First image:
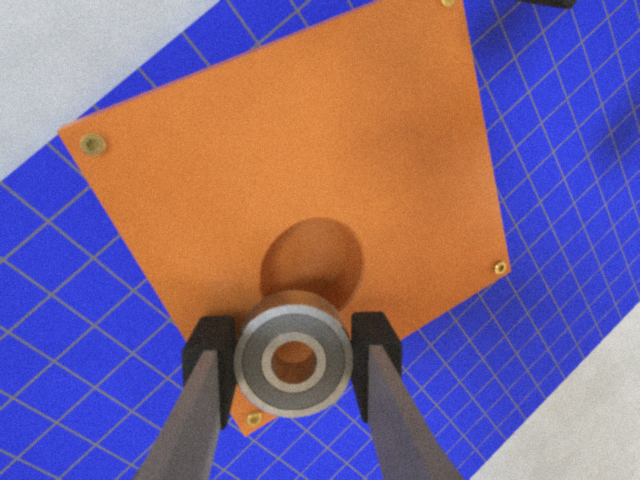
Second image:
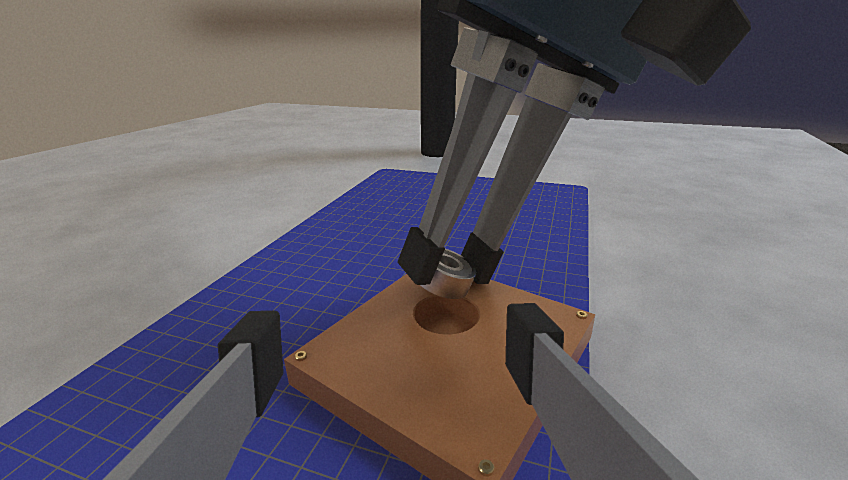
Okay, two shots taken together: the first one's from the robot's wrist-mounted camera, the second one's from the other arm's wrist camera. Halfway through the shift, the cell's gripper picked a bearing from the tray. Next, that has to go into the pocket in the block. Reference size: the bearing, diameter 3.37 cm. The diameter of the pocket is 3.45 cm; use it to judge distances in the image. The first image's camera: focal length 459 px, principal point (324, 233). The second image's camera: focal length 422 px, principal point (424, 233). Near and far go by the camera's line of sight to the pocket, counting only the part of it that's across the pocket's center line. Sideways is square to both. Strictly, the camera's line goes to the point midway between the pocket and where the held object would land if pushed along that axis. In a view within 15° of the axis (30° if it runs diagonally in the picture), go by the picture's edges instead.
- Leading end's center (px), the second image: (440, 281)
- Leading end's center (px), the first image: (293, 343)
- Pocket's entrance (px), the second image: (446, 312)
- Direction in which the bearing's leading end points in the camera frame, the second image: [-0.35, 0.87, 0.36]
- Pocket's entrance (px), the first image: (314, 272)

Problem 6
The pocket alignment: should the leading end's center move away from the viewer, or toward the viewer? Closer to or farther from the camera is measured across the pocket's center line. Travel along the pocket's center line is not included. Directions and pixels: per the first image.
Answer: Toward

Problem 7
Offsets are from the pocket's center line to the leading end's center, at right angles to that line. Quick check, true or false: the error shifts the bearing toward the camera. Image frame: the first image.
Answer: False
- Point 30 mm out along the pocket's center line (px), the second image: (446, 263)
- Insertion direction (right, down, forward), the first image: [-0.40, -0.30, 0.87]

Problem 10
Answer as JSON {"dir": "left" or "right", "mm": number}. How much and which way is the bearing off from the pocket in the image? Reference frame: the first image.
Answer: {"dir": "left", "mm": 19}

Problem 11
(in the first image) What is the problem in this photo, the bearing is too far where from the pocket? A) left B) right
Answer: A
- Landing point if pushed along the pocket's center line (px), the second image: (440, 290)

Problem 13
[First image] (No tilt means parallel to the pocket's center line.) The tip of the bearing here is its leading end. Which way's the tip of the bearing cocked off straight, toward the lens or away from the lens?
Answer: Away

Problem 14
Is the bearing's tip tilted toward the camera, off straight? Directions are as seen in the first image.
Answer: No.
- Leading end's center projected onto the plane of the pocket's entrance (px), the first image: (286, 333)
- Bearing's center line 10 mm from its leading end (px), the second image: (446, 266)
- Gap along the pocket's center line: 6 mm
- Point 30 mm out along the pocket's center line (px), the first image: (359, 316)

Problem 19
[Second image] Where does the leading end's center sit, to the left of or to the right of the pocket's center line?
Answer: Left
